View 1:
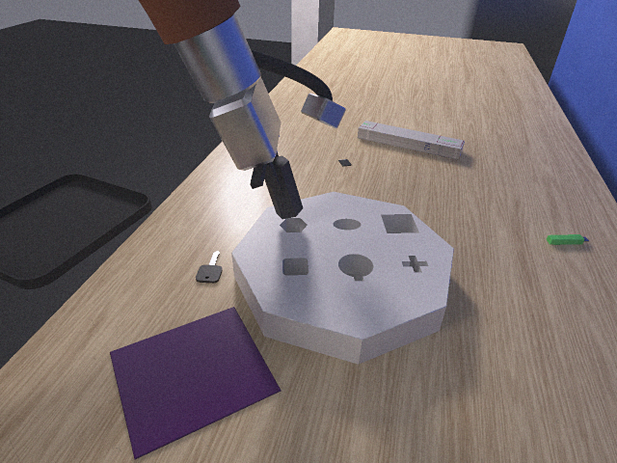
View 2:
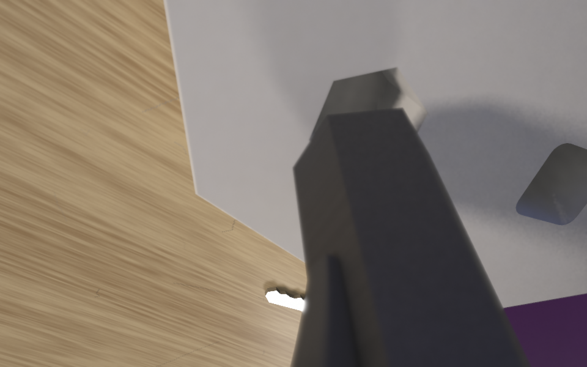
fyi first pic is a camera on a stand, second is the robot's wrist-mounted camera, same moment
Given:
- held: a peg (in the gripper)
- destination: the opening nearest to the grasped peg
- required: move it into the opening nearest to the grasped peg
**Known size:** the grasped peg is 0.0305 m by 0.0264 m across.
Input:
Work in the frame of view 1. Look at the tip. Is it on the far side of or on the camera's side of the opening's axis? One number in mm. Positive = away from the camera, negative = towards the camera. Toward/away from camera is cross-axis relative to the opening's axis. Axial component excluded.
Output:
5.7

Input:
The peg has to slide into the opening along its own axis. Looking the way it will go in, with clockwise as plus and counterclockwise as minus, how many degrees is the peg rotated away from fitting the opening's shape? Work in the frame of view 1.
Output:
+4.1°

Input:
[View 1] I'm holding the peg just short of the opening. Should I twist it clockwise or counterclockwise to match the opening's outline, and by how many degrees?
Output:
Counterclockwise, 4.1 degrees.

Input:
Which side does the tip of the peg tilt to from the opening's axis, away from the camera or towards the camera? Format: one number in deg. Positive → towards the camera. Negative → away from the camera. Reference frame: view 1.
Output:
-0.3

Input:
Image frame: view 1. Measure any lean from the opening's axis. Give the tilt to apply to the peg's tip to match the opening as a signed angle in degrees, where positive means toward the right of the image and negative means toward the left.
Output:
-14.9°

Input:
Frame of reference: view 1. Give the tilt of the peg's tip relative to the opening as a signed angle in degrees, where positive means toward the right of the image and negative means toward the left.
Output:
+14.9°

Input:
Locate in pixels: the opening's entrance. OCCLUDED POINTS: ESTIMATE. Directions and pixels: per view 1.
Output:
[293, 225]

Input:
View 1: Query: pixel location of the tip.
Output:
[289, 210]

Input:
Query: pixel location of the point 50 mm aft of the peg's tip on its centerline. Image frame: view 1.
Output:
[277, 171]

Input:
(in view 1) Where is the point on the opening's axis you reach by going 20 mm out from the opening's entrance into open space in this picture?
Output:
[293, 209]

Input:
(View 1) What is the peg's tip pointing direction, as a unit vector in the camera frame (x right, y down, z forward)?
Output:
[0.23, 0.78, 0.59]

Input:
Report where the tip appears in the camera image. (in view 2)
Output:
[361, 160]

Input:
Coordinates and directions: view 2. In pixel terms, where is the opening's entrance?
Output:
[369, 126]

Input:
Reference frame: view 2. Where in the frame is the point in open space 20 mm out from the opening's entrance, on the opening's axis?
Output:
[400, 162]

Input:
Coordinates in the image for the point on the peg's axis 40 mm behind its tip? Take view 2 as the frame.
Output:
[412, 329]

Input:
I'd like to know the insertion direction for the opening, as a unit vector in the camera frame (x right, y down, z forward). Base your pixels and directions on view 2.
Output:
[-0.19, -0.50, 0.85]

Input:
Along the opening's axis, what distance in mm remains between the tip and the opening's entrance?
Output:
14.8 mm

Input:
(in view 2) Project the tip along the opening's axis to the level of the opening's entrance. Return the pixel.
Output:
[342, 134]

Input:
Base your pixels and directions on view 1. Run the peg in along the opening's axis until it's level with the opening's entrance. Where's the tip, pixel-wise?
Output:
[289, 222]
